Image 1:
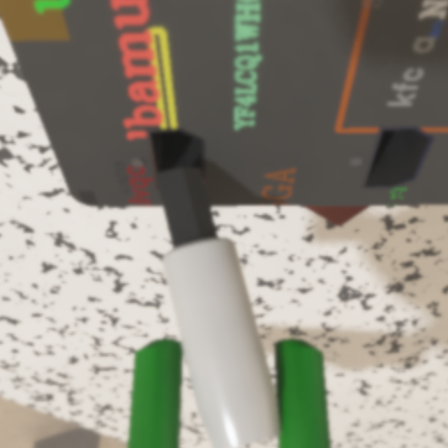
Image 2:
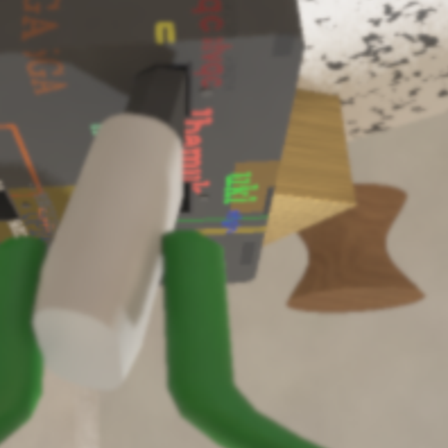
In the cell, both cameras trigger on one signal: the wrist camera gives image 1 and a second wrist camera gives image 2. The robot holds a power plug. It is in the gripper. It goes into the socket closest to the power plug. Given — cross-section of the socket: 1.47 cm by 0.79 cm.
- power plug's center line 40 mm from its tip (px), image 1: [240, 422]
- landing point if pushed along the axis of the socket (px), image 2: [161, 86]
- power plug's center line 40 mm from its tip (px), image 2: [86, 331]
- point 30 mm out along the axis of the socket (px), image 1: [170, 327]

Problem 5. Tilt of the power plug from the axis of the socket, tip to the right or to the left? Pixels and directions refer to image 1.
left
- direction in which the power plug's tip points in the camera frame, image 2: [0.29, -0.70, 0.65]

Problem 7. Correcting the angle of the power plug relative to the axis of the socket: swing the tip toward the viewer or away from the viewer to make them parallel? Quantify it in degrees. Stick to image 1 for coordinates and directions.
away, 14 degrees

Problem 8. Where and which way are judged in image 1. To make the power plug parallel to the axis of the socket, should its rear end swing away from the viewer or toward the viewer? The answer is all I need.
toward
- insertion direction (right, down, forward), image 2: [0.01, -0.88, 0.48]
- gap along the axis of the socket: 3.0 mm
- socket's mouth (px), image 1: [178, 161]
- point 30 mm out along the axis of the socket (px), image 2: [172, 279]
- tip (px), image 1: [179, 183]

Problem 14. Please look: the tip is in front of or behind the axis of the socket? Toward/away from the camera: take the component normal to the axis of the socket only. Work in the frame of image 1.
behind

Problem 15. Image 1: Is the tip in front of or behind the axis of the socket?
behind
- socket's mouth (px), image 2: [163, 93]
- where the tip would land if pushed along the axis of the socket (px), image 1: [180, 169]
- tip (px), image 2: [162, 102]

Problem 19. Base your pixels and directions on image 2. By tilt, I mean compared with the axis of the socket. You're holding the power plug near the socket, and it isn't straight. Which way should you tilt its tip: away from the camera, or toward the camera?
toward

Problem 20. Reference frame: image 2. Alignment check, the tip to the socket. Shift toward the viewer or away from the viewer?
away
